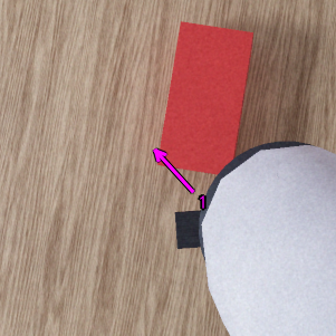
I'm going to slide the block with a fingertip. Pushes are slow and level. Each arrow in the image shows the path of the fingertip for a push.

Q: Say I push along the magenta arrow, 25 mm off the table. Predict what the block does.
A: It slides, and turns clockwise by about 20° (seen from above).
